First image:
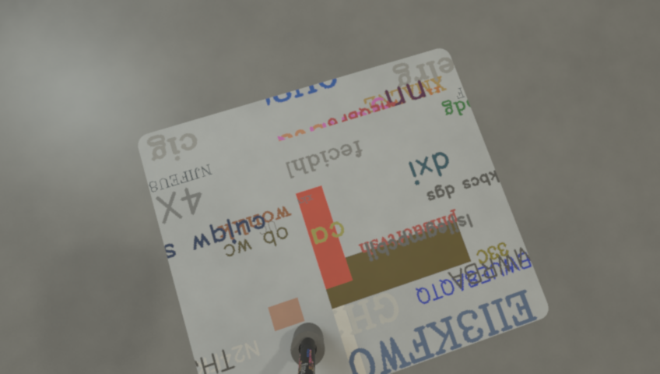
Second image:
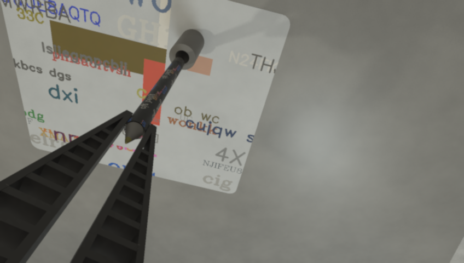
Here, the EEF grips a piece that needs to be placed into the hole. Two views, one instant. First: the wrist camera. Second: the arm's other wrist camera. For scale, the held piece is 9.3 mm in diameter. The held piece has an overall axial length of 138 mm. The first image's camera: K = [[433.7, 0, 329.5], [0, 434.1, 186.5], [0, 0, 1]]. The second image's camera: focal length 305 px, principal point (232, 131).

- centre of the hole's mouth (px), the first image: (307, 349)
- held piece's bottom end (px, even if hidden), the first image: (308, 344)
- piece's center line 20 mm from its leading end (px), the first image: (307, 356)
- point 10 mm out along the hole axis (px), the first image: (307, 352)
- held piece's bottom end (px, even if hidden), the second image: (178, 62)
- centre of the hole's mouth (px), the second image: (182, 57)
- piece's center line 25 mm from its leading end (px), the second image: (173, 70)
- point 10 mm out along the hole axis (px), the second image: (179, 61)
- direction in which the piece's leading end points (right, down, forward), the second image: [0.00, -0.44, 0.90]
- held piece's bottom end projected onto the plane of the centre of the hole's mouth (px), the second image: (180, 60)
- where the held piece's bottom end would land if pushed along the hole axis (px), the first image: (308, 342)
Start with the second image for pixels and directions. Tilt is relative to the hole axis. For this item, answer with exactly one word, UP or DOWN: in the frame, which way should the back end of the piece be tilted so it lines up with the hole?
DOWN
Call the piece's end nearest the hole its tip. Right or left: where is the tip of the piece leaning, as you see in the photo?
left
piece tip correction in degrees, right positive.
6
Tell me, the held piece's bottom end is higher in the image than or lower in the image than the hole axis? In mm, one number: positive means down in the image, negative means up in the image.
3.2
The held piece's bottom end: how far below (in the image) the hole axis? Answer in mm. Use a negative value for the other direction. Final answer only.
3.2
